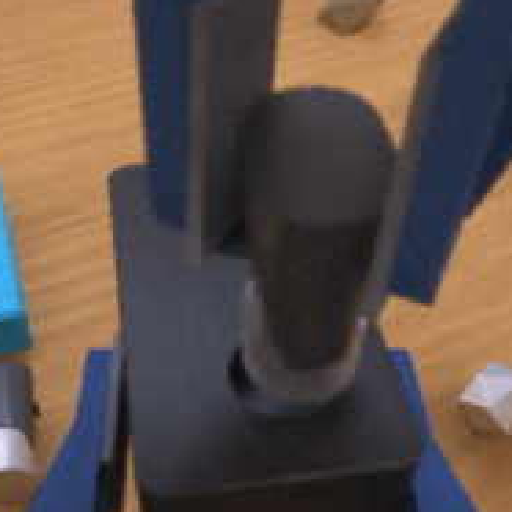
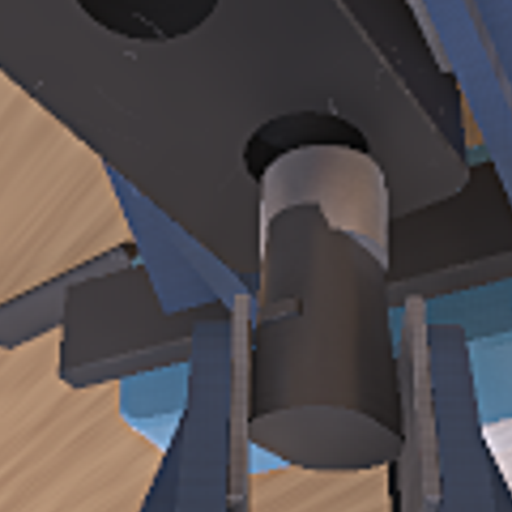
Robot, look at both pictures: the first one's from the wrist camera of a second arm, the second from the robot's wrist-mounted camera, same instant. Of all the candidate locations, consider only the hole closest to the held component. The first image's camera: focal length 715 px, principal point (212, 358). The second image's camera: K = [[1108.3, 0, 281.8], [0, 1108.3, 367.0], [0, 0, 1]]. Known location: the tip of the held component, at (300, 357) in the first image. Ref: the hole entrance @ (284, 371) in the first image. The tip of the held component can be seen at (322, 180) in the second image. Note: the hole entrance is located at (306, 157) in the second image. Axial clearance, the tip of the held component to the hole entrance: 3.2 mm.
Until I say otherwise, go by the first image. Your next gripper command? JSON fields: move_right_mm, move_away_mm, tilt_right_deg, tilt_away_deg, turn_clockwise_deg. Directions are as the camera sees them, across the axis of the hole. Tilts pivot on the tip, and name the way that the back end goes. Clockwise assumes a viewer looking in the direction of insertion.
{"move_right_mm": -1.5, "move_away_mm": 0.4, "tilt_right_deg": 2, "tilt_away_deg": 6, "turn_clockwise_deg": 0}
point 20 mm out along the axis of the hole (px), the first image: (299, 235)
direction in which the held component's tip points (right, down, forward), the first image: [0.05, 0.57, 0.82]
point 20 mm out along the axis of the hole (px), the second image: (309, 317)
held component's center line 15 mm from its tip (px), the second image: (325, 310)
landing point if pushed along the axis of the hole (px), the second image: (322, 156)
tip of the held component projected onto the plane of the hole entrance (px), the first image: (297, 376)
